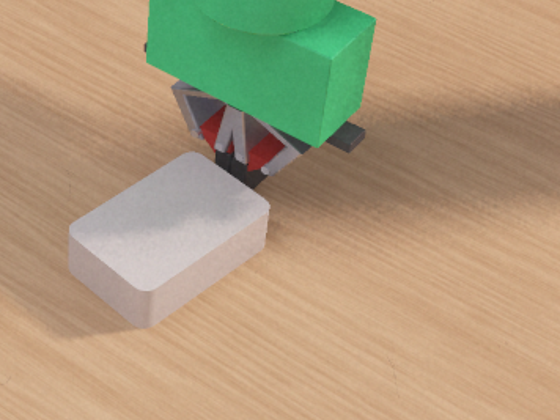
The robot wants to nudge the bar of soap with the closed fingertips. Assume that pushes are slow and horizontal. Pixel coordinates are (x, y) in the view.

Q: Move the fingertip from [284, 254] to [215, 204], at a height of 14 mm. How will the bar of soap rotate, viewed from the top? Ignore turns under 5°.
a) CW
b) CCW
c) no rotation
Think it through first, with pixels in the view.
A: In the view, it goes mostly left.
The center of mass is at [168, 236].
The push's line passes above the center of mass.
Pushing left, above the center of mass, turns it counterclockwise.
Answer: b
